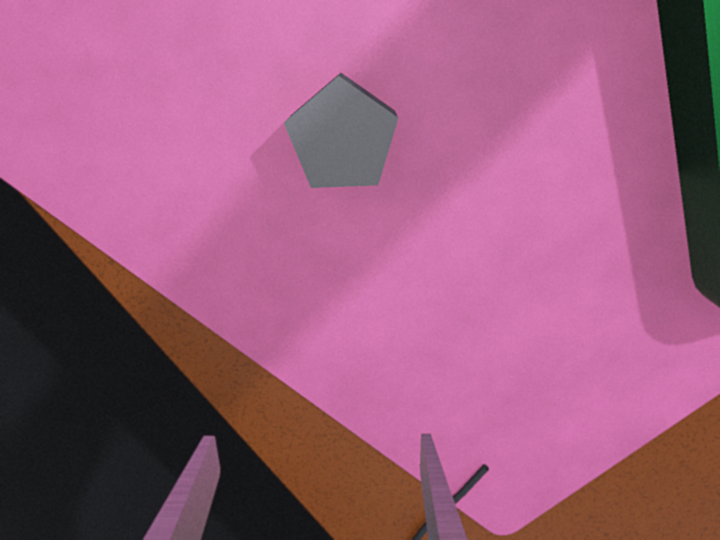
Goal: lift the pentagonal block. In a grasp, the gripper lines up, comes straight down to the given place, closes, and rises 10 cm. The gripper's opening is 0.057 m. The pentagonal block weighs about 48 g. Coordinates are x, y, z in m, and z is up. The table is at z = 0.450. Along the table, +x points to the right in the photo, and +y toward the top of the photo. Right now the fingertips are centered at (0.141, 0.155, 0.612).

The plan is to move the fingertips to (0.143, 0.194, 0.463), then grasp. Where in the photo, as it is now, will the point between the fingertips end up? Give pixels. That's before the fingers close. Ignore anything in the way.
(341, 182)

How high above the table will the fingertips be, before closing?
0.013 m

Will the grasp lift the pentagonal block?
Yes

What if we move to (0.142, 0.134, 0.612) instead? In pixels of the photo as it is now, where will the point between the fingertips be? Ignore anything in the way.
(326, 506)

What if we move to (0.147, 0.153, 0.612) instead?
(340, 458)

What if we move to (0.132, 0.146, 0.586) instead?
(298, 417)

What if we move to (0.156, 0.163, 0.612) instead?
(371, 430)

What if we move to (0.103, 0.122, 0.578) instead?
(225, 455)

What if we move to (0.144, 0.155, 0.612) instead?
(329, 451)

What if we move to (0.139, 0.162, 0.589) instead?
(317, 383)
